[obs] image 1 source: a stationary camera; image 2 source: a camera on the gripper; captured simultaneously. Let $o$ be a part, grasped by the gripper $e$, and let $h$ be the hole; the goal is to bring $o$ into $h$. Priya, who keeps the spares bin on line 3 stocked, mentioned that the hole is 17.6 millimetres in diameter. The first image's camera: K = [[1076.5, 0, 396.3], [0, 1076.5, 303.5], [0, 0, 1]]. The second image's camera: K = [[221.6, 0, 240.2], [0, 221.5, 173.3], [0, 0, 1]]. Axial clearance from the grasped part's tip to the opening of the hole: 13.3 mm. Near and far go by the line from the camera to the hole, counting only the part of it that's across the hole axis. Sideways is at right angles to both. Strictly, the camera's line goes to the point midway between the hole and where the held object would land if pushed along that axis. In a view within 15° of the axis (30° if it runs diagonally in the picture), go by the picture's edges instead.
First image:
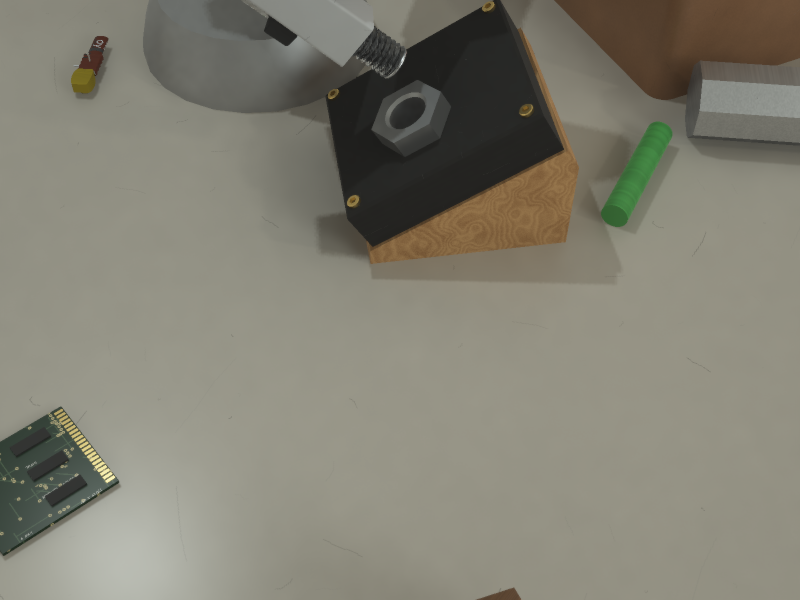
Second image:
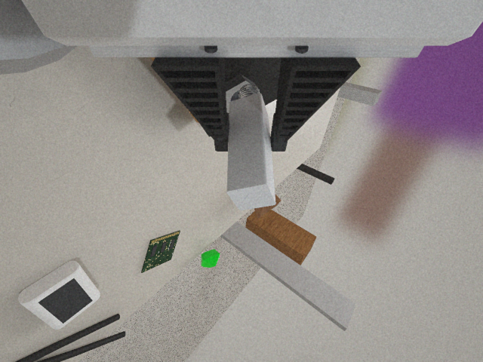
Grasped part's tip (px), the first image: (396, 63)
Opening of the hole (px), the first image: (405, 110)
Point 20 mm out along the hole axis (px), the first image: (382, 80)
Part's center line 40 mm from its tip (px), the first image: (320, 10)
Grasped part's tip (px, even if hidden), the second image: (249, 93)
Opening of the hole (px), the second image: (241, 100)
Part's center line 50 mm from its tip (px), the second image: (250, 140)
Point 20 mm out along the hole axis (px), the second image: (251, 115)
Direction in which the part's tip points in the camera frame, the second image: [0.01, -0.79, 0.61]
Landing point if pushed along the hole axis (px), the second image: (241, 83)
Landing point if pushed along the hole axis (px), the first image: (410, 84)

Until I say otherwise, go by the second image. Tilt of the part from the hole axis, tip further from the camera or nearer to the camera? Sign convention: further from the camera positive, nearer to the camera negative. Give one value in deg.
15

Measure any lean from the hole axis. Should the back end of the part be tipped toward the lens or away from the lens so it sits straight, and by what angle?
Away from the lens, 15°

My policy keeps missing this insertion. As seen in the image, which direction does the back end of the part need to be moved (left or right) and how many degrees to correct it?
Right, 19 degrees

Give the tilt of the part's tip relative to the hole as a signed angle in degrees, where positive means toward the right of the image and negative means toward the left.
+19°

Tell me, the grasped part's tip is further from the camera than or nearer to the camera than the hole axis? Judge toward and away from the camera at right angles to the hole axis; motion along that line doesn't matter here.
Nearer

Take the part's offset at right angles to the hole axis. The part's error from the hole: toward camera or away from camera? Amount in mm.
Toward camera, 13.1 mm.

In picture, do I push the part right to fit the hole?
No
